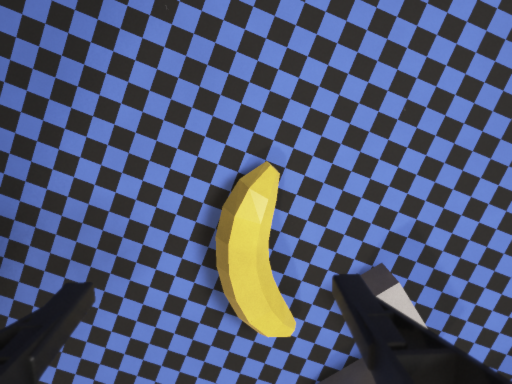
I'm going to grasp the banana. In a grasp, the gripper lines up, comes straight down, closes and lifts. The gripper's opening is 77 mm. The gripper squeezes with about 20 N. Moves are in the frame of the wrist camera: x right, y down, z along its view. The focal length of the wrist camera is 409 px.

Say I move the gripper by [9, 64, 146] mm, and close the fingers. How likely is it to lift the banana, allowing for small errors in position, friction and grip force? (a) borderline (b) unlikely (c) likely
b

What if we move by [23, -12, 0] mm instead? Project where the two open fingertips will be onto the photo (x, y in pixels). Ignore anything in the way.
[166, 254] and [401, 247]

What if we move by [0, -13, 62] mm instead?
[146, 233] and [307, 228]
